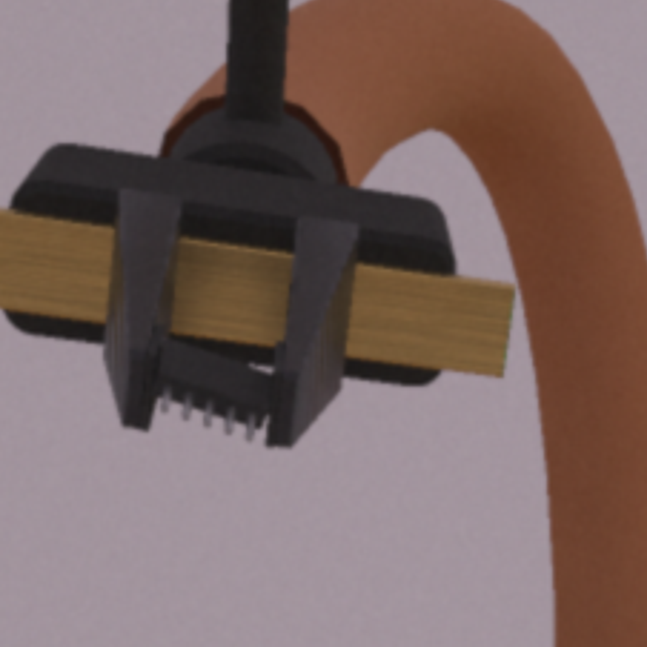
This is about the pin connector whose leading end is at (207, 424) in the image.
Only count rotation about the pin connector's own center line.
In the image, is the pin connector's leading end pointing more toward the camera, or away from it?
toward

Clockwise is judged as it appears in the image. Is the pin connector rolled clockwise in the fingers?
yes

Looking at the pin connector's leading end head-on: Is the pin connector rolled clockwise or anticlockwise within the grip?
clockwise

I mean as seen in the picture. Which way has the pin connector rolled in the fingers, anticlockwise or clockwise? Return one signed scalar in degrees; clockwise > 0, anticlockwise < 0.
+13
